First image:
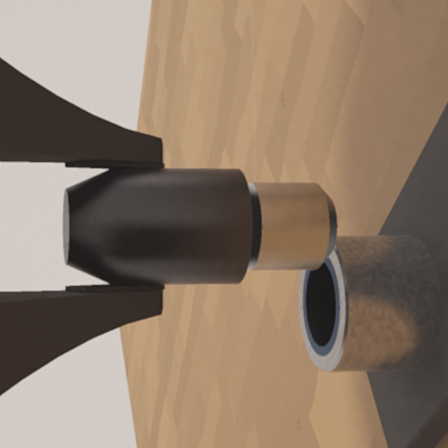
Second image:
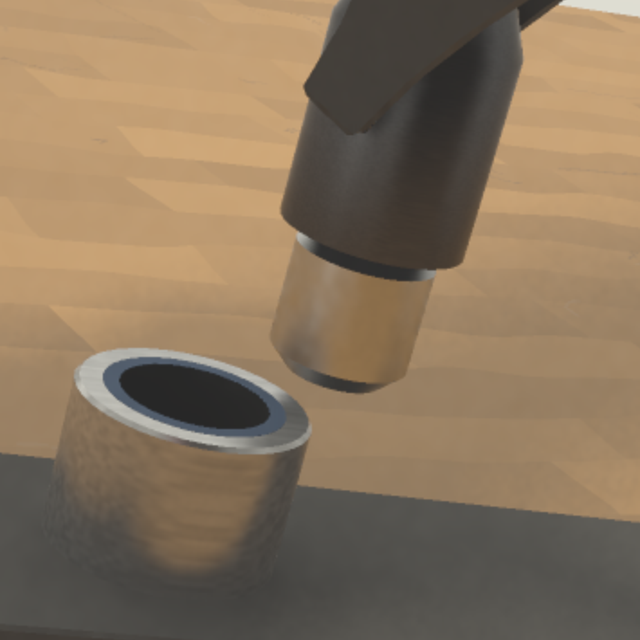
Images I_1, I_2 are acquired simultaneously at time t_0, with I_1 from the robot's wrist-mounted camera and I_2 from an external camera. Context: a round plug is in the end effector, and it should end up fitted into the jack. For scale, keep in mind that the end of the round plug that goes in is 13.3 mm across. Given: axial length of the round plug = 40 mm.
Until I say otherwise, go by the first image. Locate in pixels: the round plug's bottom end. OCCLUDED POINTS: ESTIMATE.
(326, 226)

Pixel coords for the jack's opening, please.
(320, 303)

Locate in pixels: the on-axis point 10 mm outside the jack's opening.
(260, 304)

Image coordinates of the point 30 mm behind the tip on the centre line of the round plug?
(130, 226)

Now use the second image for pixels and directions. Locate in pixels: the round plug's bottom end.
(332, 372)

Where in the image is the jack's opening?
(194, 396)

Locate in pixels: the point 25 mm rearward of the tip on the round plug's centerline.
(404, 117)

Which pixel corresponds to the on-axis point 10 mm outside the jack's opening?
(220, 293)

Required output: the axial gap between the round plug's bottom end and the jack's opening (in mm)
2 mm

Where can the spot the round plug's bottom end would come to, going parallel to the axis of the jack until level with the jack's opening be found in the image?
(326, 393)

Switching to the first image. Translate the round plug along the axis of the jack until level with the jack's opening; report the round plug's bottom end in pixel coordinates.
(340, 226)

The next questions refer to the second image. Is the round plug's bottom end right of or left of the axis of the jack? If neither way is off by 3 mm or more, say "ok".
Right

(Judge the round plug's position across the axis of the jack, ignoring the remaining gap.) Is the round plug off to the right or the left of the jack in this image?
The right

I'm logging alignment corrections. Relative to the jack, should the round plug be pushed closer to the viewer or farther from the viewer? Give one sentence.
It should be pushed closer to the viewer.

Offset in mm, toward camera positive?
-9 mm
